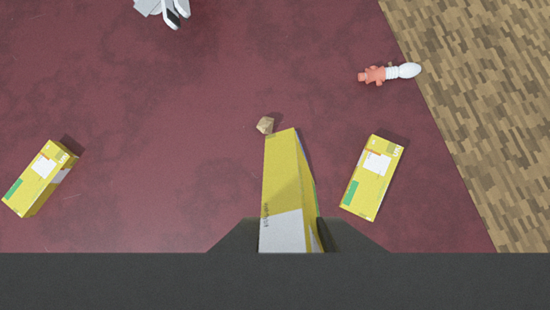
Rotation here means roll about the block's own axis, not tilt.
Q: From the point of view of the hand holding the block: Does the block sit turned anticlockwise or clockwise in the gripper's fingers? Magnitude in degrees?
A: 19.7° anticlockwise
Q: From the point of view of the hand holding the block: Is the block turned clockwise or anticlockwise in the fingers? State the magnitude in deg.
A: 19.7° anticlockwise
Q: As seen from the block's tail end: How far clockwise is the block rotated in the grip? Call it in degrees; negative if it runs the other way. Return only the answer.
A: -19.7
